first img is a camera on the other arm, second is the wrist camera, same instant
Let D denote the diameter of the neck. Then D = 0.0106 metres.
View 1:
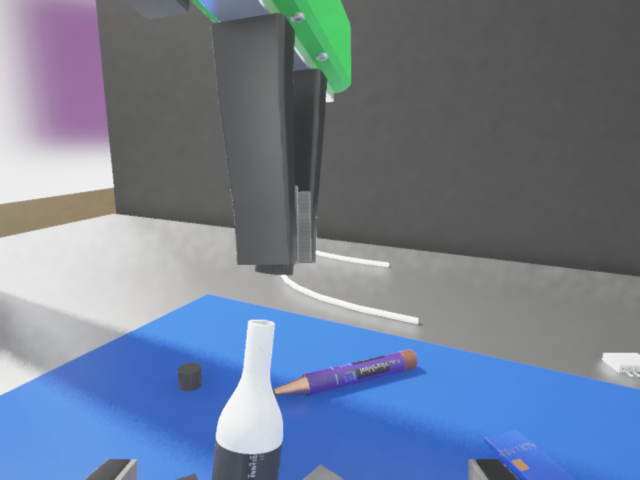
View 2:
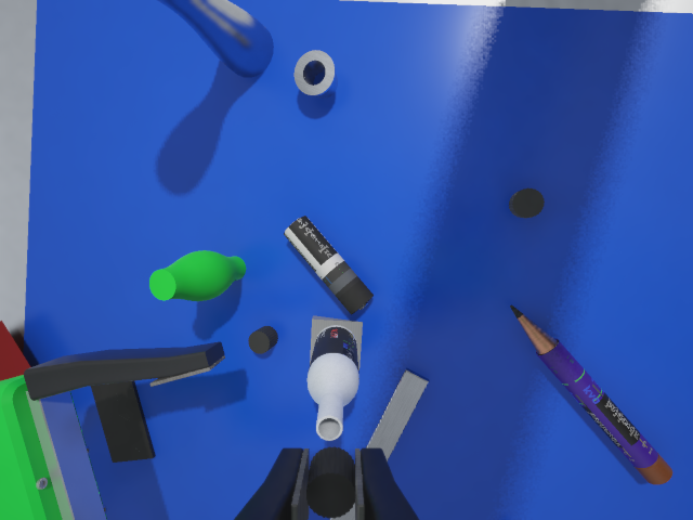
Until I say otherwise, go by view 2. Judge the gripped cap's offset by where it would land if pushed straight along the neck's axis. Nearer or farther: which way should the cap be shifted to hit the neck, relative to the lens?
Nearer

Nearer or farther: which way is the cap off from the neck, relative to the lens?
Farther
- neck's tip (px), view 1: (261, 322)
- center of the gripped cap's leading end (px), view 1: (273, 272)
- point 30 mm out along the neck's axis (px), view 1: (269, 248)
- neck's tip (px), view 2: (329, 428)
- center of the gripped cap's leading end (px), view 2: (332, 467)
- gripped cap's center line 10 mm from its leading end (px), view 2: (331, 488)
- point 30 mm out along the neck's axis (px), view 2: (325, 481)
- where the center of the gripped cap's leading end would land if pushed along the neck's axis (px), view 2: (334, 433)
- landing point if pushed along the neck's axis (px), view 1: (268, 322)

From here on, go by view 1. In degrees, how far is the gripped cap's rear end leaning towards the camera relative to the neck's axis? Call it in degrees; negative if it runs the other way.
0.0
